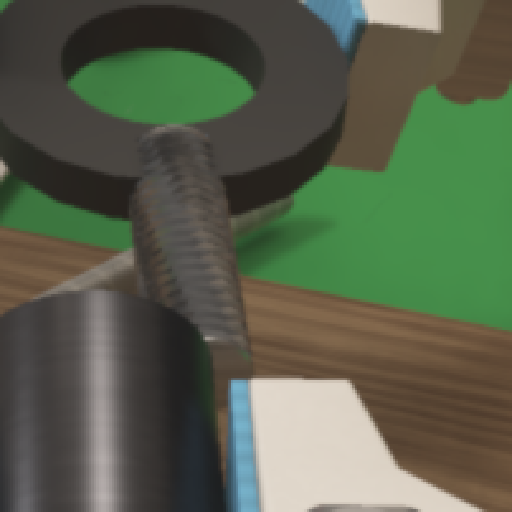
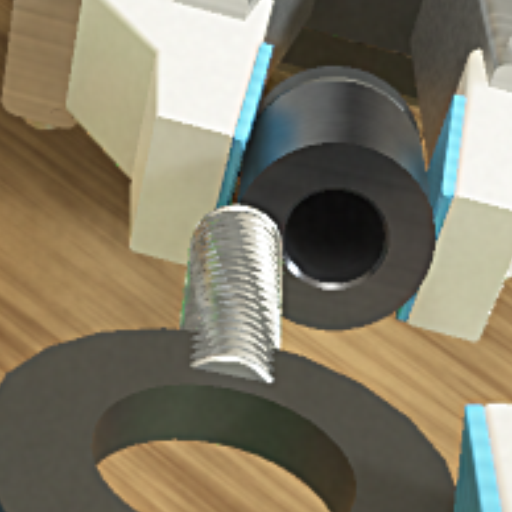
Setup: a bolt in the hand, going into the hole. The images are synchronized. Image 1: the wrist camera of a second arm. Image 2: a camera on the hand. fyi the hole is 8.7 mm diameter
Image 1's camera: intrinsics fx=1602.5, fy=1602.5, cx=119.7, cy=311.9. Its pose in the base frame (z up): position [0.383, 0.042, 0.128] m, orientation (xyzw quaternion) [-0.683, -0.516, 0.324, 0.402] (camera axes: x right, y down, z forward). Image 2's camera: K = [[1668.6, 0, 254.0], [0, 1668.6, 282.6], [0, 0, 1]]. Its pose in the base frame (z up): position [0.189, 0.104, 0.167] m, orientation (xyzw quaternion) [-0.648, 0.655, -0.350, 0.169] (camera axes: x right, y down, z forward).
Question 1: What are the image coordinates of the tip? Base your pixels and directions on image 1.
(201,379)
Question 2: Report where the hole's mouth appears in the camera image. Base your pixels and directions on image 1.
(89,372)
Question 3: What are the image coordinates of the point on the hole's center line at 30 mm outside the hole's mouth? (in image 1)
(84,87)
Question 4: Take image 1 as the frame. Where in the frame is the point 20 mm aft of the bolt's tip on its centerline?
(177,198)
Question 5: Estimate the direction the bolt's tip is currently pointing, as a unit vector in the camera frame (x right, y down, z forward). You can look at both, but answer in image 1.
[0.06, 0.70, -0.72]
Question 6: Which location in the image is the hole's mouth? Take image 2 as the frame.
(334,238)
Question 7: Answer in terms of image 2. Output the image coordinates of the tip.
(236,244)
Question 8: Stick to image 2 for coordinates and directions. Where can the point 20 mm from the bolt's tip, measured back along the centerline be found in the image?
(227,367)
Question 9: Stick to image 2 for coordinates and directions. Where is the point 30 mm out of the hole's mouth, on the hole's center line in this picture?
(336,400)
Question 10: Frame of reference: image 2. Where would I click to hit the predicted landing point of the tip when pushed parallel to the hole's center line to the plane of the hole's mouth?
(237,240)
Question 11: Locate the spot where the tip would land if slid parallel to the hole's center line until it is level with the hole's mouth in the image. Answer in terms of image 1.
(202,389)
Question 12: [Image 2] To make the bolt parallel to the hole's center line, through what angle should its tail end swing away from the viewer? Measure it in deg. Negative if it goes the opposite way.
-5
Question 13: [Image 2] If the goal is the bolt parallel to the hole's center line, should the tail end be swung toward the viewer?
Yes
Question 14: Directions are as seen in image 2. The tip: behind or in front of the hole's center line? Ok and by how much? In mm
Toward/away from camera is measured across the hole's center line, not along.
Behind, 0.6 mm
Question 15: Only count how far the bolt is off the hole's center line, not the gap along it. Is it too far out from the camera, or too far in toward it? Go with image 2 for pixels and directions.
Too far out from the camera, 0.6 mm.
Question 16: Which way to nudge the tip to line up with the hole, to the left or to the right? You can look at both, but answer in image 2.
Right
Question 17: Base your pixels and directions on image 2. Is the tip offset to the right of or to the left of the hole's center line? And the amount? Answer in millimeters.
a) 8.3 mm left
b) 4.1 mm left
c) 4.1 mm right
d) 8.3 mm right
a
